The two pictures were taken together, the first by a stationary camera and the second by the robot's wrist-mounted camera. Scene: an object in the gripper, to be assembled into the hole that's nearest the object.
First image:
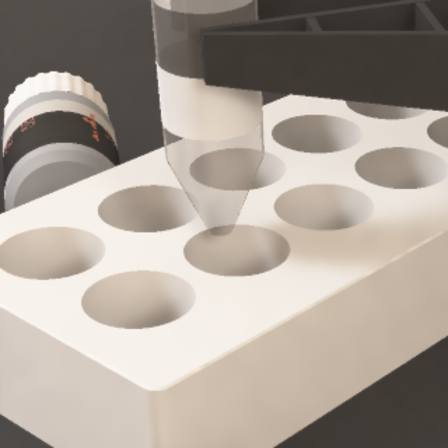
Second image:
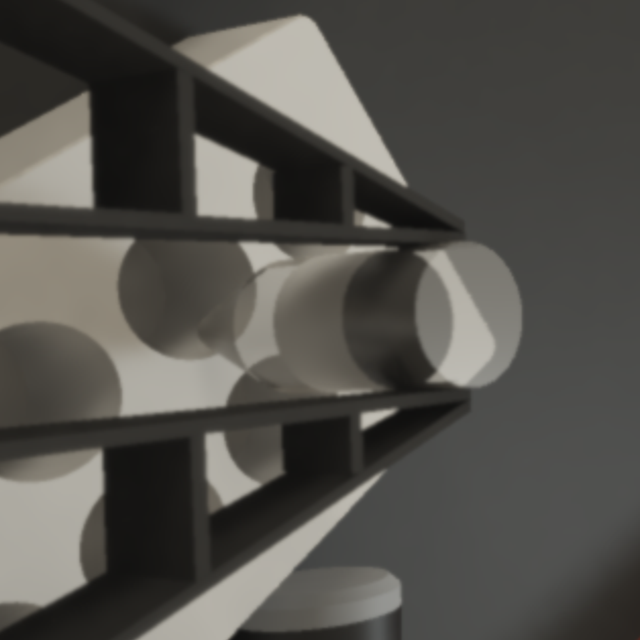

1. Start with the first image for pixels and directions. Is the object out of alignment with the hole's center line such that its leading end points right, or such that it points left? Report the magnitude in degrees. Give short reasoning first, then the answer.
Leading end at [220, 230]
30 mm back along its center line: [211, 96]
If it were straight, that would be at [215, 94]
The difference has a component of 4.0 px left
At about 5.23 px/mm, that's 4.0 / 5.23 = 0.8 mm
Its rear end leans asin(0.8 / 30) = 2° that way, so its leading end points right
=> Right, 2 degrees
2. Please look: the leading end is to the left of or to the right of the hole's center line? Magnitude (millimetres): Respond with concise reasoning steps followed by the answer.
Leading end at [220, 230], hole at [237, 249]
Gap along the axis ≈ 1.3 mm
Pushed straight in, it lands at [220, 235]
Its miss has a component of 15.8 px left
Scale that way ≈ 4.96 px/mm
Offset = 15.8 / 4.96 = 3.2 mm
=> Left, 3.2 mm
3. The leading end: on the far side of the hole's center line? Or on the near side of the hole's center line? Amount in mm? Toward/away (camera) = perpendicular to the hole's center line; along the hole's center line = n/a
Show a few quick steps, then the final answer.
The first image: leading end at [220, 230], hole at [237, 249]
The second image: leading end at [212, 331], hole at [190, 289]
Let g be the gap along the axis, d the offset away from the first image's camera, and s the offset to the right in the first image
s ≈ -3.2 mm
In the first image it looks 4.1 mm out along the axis: 0.87 g + 0.49 d = 4.1
In the second image it looks 6.6 mm across the axis (down is positive): 0.98 d - 0.19 s = 6.6
Solving: g = 1.3 mm, d = 6.1 mm
=> Far side, 6.1 mm
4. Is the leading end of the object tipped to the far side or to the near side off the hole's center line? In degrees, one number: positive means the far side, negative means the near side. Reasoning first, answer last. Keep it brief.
If it were straight, the object would be seen about 61° from end-on
It's seen about 60° from end-on
Its rear end leans 61 - 60 = 1° to the near side, so its leading end points to the far side
=> +1
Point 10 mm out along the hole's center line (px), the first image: [235, 205]
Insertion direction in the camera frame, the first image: [-0.05, 0.84, 0.54]
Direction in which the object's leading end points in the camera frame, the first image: [-0.03, 0.82, 0.57]
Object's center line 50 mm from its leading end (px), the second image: [467, 314]
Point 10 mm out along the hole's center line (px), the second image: [235, 286]
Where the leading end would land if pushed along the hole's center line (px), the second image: [207, 331]
